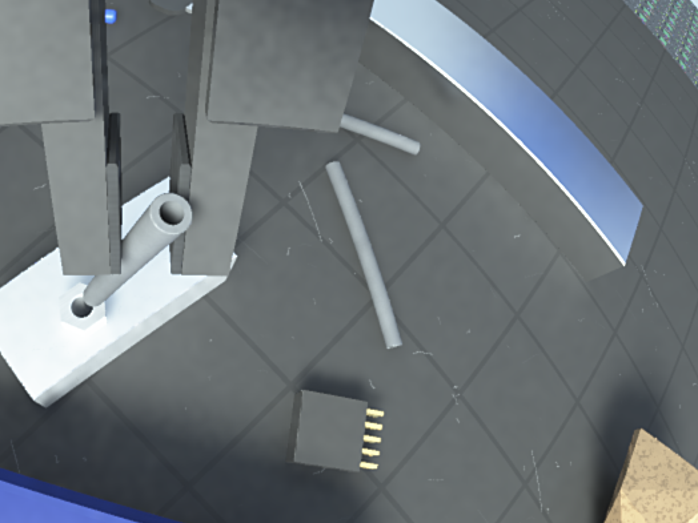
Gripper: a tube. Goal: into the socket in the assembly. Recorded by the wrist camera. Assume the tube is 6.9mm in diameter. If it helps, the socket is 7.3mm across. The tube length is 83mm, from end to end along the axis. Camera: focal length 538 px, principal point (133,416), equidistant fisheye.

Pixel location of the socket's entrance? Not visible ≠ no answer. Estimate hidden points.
(81,306)

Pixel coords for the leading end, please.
(94,295)

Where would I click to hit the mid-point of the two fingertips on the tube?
(145,244)

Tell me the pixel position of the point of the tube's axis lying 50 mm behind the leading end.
(127,259)

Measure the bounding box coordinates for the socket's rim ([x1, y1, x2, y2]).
[70, 295, 93, 317]

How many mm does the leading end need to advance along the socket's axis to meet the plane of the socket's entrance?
7.7 mm

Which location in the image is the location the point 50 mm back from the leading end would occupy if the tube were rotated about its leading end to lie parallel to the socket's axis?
(78,225)

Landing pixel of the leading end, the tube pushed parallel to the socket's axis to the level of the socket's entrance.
(95,302)

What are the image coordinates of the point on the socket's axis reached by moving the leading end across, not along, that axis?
(79,299)

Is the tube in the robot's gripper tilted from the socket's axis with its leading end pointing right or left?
left

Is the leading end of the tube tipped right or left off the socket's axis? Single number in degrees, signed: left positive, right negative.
9.4

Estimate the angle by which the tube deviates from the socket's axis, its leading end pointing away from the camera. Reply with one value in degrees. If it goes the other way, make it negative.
11.8
